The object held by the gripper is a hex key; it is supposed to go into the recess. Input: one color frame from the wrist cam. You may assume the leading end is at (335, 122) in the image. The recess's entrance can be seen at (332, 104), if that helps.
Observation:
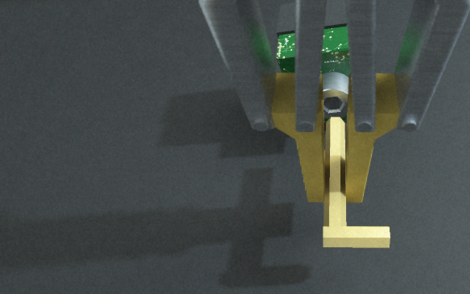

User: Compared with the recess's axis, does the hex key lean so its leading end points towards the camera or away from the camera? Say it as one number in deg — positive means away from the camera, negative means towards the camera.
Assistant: 0

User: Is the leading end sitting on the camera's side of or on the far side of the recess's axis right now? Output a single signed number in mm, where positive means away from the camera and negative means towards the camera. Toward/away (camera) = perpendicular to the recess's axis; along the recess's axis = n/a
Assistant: +3

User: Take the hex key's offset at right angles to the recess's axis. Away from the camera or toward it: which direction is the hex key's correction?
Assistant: Toward the camera.

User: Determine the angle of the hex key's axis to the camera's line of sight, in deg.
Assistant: 48°

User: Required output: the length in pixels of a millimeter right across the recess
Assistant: 1.9

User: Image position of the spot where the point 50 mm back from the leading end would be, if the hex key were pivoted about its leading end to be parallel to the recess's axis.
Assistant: (335, 208)

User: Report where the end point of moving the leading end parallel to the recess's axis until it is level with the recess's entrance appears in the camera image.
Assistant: (335, 109)

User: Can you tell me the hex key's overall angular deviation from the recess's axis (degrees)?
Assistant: 0°
